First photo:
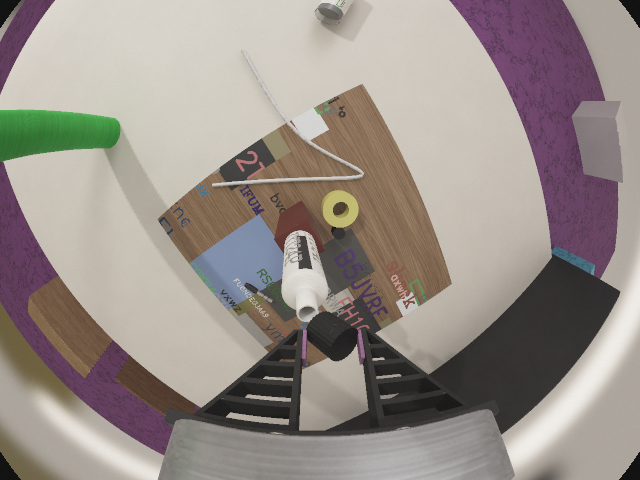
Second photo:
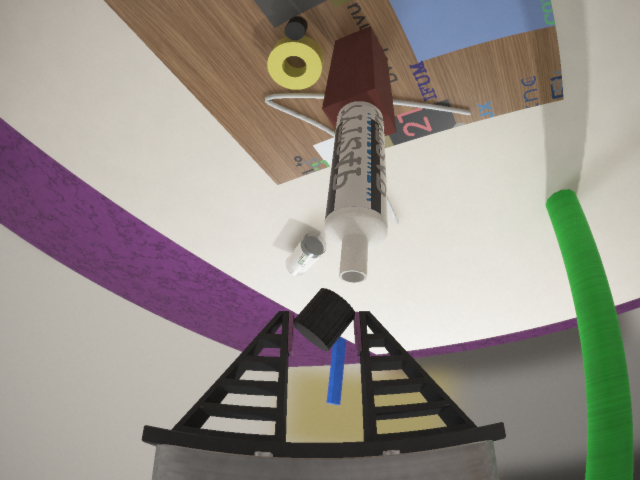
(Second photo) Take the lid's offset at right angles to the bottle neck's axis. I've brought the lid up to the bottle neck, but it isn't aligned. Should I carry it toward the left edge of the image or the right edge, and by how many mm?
The right edge, 5.3 mm

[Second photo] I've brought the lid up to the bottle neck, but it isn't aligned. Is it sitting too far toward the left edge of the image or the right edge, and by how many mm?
The left edge, 5.3 mm

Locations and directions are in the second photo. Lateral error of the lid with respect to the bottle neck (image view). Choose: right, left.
Left

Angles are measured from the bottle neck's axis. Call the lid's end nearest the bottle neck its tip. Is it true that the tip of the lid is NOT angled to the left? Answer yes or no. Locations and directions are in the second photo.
yes
